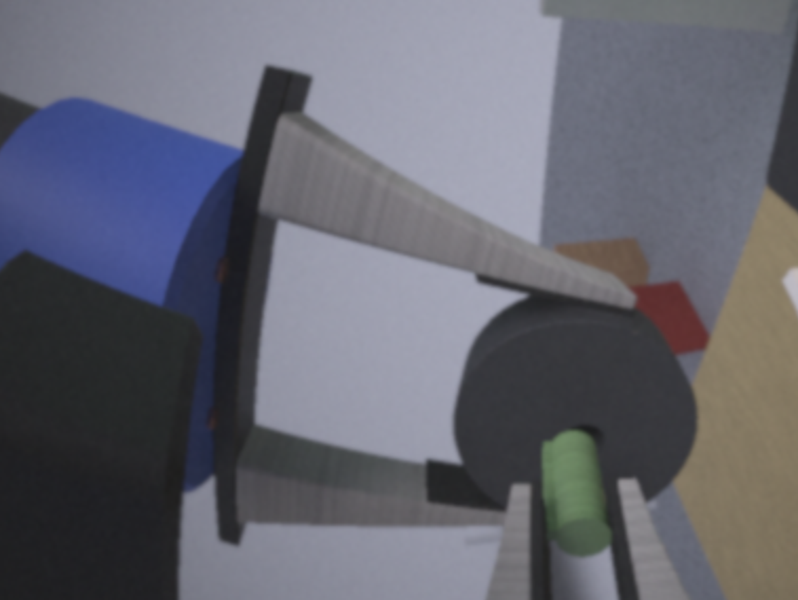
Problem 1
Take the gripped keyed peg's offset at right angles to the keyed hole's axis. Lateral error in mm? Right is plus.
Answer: -3 mm
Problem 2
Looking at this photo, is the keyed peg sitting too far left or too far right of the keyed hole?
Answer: It's sitting too far left.
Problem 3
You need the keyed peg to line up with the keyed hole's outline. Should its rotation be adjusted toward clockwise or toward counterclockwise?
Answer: It should be adjusted toward counterclockwise.
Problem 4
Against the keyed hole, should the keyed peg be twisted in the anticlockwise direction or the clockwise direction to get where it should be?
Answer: anticlockwise
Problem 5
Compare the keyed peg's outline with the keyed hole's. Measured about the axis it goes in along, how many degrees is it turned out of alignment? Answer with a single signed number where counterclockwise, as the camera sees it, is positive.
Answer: -9 degrees
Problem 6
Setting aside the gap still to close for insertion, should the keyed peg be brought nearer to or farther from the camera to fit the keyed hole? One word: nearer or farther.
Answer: farther
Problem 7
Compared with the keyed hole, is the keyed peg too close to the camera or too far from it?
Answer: Too close
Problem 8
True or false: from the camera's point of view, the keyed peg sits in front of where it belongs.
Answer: True
